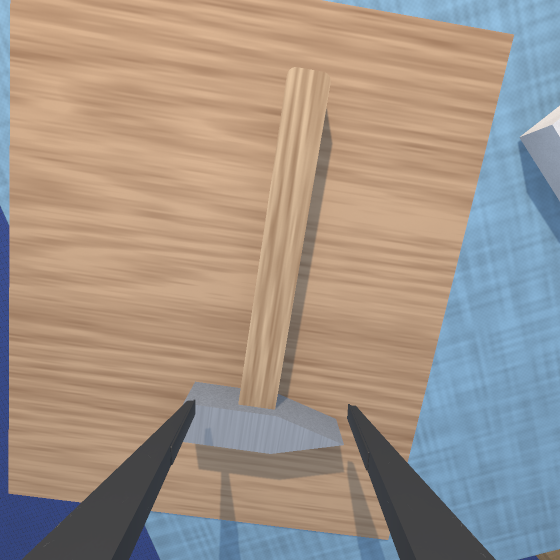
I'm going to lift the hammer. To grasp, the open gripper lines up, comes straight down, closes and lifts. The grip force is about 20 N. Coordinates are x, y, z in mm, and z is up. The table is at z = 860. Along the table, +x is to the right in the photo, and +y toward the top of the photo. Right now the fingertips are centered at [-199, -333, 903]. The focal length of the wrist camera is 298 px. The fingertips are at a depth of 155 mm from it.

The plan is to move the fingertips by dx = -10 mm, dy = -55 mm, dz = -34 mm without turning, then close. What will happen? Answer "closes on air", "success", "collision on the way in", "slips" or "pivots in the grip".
closes on air

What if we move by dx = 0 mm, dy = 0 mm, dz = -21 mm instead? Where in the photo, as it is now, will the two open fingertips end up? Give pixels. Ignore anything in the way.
[205, 385] and [339, 390]

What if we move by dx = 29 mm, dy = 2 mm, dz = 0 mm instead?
[251, 402] and [403, 406]

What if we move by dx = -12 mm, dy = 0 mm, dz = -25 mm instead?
[185, 382] and [317, 386]
